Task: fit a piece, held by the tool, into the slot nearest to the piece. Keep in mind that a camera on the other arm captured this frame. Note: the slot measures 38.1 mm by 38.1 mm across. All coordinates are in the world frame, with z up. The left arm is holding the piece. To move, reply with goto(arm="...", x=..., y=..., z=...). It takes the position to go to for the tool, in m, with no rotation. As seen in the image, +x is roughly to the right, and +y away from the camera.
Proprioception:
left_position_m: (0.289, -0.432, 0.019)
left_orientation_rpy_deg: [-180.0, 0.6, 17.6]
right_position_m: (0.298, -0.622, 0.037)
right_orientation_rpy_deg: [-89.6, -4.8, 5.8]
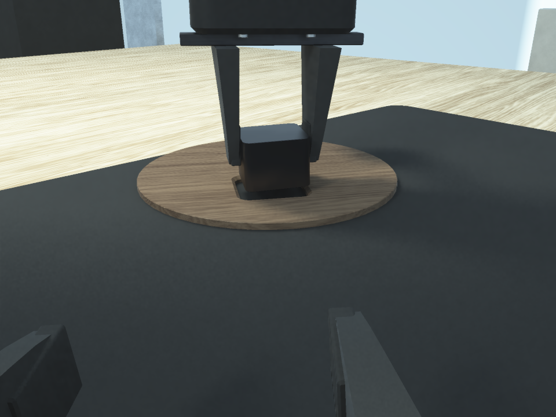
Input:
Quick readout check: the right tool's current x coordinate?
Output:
0.298

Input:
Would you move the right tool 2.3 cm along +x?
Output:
goto(arm="right", x=0.321, y=-0.622, z=0.037)

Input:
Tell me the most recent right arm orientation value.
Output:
[-89.6, -4.8, 5.8]
